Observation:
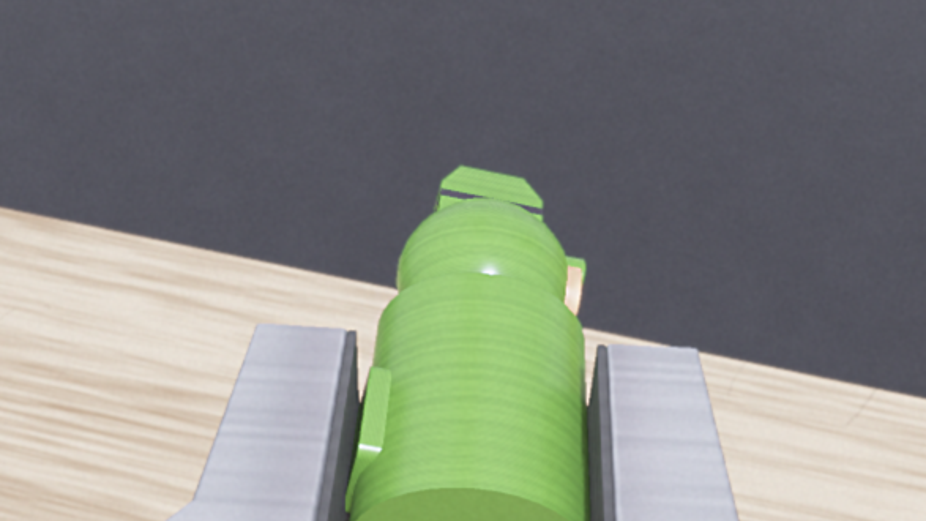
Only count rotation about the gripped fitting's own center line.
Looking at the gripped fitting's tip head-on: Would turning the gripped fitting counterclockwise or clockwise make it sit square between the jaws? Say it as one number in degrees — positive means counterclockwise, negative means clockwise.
-11

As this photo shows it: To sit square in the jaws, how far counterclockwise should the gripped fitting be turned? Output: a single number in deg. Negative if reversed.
11

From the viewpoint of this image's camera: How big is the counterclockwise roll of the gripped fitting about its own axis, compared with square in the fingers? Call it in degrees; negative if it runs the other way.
-11
